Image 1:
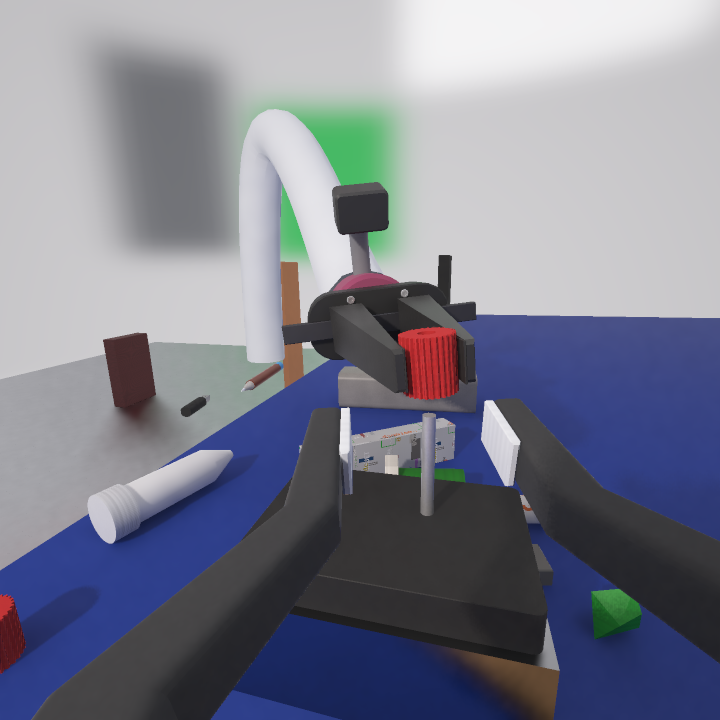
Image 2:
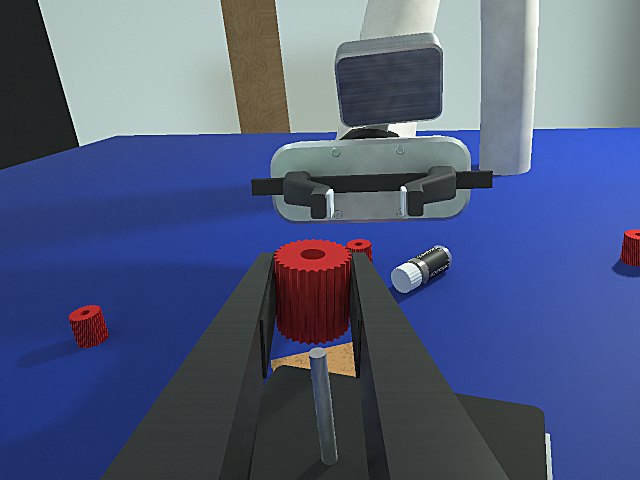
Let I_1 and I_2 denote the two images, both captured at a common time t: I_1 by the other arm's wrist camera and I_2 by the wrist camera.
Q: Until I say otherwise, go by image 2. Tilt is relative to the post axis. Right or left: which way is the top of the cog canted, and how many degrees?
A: Right, 5.4 degrees
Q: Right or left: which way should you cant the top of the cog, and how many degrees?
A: Left, 5.4 degrees
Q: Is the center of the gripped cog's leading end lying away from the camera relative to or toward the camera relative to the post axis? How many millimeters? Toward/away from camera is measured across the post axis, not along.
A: 0 mm
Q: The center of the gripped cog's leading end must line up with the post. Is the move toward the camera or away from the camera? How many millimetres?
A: 0 mm
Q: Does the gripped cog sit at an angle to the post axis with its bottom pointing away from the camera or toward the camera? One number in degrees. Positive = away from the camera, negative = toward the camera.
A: 0.6
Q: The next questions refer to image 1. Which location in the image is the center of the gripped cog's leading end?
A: (430, 390)
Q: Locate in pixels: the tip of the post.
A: (429, 415)
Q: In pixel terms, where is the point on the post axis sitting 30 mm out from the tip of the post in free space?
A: (431, 337)
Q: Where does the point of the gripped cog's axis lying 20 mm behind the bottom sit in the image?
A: (426, 337)
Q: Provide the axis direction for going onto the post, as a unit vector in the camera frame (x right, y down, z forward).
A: [0.02, 0.97, 0.24]
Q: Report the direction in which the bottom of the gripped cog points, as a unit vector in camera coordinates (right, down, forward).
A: [0.11, 0.96, 0.24]
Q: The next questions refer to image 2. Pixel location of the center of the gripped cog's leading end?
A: (313, 323)
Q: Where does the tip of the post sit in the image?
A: (317, 352)
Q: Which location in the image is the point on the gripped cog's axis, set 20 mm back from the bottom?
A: (312, 260)
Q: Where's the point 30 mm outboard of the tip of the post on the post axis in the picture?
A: (306, 260)
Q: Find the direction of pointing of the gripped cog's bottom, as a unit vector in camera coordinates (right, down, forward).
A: [0.00, 0.92, 0.39]
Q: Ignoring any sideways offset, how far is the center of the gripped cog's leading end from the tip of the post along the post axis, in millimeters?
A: 10 mm
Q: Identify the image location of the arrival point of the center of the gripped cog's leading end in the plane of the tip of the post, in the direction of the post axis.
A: (316, 352)
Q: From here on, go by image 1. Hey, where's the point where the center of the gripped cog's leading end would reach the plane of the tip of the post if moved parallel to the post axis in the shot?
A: (430, 415)
